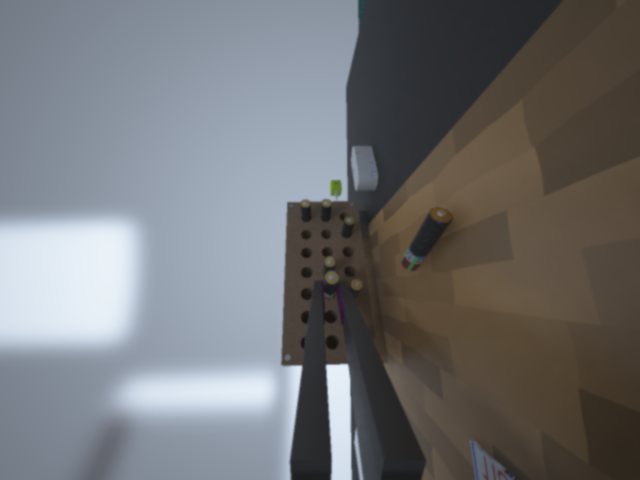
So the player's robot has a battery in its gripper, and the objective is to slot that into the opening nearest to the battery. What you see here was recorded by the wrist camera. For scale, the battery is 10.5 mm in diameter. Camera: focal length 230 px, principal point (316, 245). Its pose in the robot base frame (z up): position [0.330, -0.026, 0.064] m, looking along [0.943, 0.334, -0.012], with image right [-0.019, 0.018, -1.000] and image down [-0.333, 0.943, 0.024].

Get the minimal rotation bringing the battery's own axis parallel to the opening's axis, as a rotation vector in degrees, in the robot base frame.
[0, 0, 0]
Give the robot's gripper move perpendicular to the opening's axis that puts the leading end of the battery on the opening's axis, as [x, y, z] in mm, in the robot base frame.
[2.3, -2.2, -1.6]
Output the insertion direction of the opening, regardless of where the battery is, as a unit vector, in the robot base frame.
[0.69, 0.72, 0.00]
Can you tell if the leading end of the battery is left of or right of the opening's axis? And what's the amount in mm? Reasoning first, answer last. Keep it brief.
Tip at (328, 293), opening at (329, 293)
Gap along the axis ≈ 10.5 mm
Pushed straight in, it lands at (328, 296)
Its miss has a component of 1.6 px left
Scale that way ≈ 1.09 px/mm
Offset = 1.6 / 1.09 = 1.5 mm
So: 1.5 mm left
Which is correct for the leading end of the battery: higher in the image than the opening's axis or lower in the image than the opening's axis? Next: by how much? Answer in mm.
3.2 mm lower
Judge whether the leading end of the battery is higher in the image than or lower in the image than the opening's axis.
Lower
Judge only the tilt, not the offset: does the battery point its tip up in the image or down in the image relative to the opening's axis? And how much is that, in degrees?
0°
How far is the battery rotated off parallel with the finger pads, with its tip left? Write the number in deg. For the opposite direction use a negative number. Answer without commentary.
0
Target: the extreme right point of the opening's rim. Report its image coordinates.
(335, 293)
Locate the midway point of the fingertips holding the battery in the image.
(329, 285)
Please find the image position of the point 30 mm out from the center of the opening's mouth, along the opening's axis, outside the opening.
(331, 283)
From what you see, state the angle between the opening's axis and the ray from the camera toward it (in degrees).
15
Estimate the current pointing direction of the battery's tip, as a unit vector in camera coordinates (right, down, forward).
[0.00, 0.45, 0.89]
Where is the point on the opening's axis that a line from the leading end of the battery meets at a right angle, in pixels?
(330, 290)
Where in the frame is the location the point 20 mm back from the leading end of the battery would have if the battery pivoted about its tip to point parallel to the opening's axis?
(329, 287)
